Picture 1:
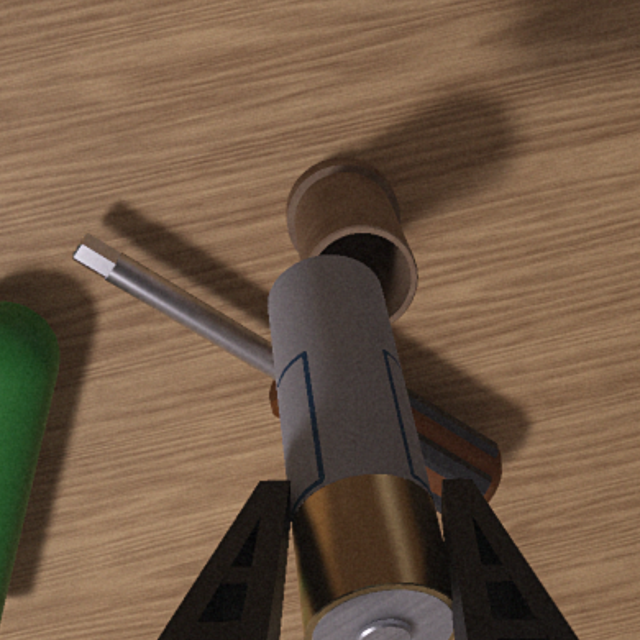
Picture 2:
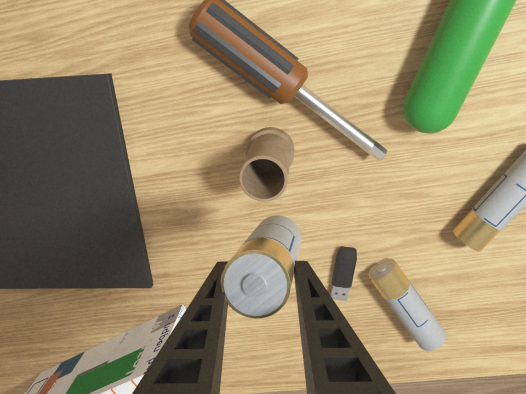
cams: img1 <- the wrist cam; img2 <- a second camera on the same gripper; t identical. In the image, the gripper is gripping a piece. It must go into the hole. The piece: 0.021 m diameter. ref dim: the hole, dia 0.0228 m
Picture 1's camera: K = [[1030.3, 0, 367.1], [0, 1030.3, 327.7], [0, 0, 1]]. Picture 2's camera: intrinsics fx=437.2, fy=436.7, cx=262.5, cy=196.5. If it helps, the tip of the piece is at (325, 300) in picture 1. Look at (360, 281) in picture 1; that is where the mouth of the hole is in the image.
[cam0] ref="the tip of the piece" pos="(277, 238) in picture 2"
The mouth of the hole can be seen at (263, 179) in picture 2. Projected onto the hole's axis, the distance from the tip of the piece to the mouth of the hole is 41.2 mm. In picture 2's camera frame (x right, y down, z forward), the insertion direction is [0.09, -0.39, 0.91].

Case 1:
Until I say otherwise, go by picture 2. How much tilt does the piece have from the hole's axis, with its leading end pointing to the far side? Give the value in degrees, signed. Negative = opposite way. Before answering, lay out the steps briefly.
Leading end at (277, 238)
50 mm back along its center line: (263, 267)
If it were straight, that would be at (268, 306)
The difference has a component of 34.0 px to the near side
At about 2.42 px/mm, that's 34.0 / 2.42 = 14.0 mm
Its rear end leans asin(14.0 / 50) = 16° that way, so its leading end points to the far side
So: 16
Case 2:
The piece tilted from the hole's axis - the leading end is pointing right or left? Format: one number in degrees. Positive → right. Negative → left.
5
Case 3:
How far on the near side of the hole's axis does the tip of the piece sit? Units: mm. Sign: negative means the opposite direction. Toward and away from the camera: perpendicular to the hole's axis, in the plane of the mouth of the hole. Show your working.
Picture 2: leading end at (277, 238), hole at (263, 179)
Picture 1: leading end at (325, 300), hole at (360, 281)
Let g be the gap along the axis, d the offset away from picture 2's camera, and s the offset to the right in picture 2
s ≈ 12.5 mm
In picture 2 it looks 24.0 mm out along the axis: 0.37 g + 0.93 d - 0.07 s = 24.0
In picture 1 it looks 1.6 mm out along the axis: 0.37 g - 0.85 d - 0.38 s = 1.6
Solving: g = 41.1 mm, d = 10.4 mm
So: -10.4
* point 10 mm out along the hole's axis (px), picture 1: (365, 297)
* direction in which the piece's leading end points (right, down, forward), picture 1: [-0.14, -0.65, 0.75]
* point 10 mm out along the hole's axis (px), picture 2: (261, 186)
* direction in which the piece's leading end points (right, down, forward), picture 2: [0.13, -0.11, 0.99]
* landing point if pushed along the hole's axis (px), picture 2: (282, 201)
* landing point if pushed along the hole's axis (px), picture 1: (312, 229)
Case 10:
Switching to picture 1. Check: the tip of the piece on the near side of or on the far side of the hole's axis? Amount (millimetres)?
near side, 14.3 mm
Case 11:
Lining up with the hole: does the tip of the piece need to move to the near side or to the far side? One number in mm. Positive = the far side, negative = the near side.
14.3
